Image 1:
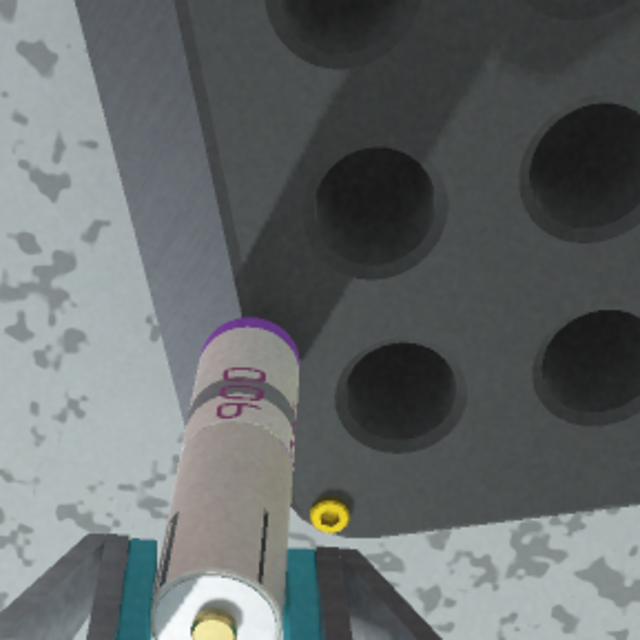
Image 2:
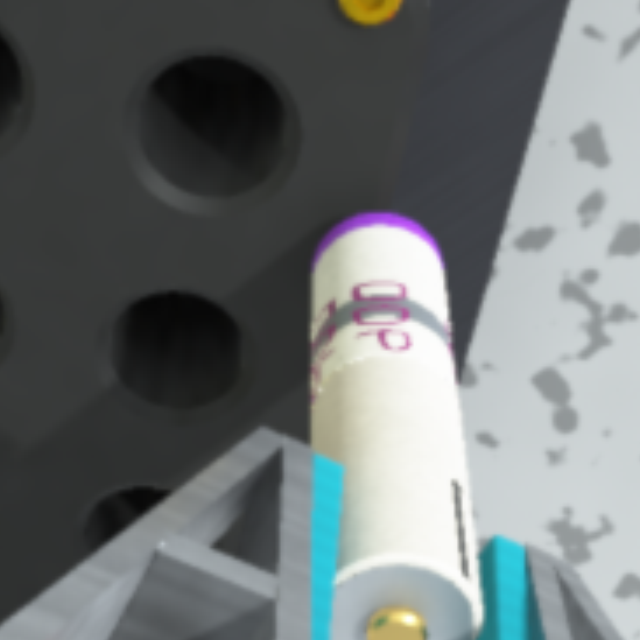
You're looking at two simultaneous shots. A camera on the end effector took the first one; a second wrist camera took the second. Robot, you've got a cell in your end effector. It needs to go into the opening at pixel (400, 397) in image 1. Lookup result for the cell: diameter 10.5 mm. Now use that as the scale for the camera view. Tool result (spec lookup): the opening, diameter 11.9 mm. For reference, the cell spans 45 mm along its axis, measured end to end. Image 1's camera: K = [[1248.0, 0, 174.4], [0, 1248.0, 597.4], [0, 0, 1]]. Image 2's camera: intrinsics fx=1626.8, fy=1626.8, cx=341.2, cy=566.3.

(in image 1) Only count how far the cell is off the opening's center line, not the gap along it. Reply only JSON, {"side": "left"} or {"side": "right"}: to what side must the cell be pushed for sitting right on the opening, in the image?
{"side": "right"}
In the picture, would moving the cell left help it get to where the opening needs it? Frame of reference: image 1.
No
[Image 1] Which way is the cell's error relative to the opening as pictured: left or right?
Left
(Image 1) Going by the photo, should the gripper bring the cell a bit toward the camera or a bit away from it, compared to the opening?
A bit away from the camera, 5 mm.
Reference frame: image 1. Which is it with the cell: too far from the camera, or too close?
Too close to the camera, 5 mm.
